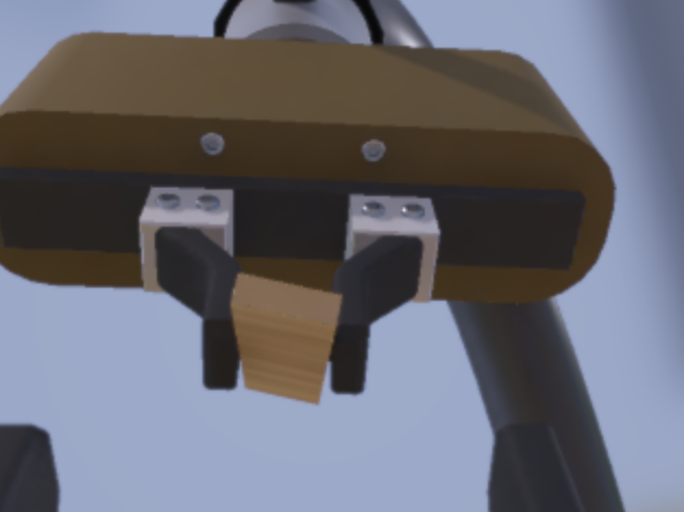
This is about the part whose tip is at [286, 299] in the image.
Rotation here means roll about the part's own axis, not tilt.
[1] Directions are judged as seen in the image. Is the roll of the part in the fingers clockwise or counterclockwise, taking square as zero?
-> clockwise
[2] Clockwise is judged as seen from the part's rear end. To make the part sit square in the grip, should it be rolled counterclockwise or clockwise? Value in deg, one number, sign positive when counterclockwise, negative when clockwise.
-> -11
